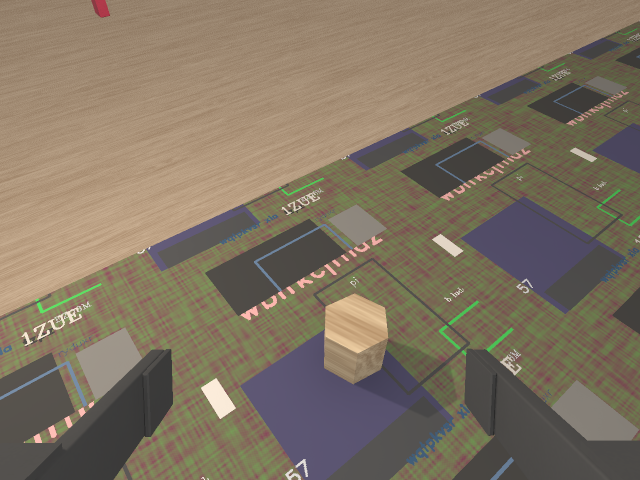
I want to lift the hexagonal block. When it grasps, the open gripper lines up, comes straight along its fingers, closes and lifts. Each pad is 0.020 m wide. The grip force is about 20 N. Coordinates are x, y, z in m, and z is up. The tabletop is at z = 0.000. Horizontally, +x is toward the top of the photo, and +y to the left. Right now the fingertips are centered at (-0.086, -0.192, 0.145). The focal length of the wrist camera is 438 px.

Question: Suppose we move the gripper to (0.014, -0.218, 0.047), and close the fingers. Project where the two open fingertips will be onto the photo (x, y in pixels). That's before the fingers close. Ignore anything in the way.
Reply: (280, 306) and (433, 306)

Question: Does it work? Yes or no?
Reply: Yes

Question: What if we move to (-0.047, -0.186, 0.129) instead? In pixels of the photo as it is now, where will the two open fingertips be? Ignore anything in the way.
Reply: (189, 311) and (423, 311)

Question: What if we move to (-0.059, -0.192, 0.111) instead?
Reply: (204, 356) and (432, 356)

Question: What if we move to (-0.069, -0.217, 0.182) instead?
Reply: (238, 270) and (559, 271)

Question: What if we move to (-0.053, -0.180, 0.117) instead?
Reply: (179, 335) and (407, 335)

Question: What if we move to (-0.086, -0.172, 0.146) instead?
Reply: (115, 375) and (408, 374)

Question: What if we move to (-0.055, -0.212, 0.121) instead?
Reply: (248, 337) and (481, 337)

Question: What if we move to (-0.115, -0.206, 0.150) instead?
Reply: (193, 459) and (538, 457)

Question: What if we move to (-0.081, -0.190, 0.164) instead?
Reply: (158, 333) and (469, 333)
